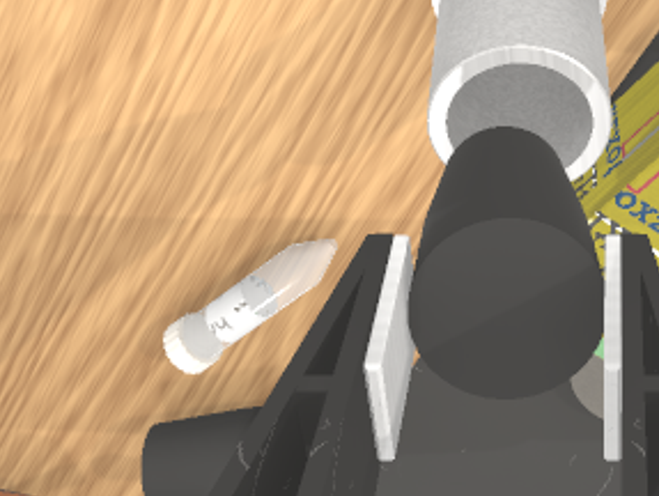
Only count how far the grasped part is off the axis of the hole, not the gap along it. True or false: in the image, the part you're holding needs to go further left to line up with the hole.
False
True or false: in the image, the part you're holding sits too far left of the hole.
True
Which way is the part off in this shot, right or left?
It's off to the left.
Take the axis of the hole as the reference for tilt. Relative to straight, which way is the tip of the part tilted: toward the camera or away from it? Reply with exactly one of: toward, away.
away
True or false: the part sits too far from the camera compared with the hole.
True
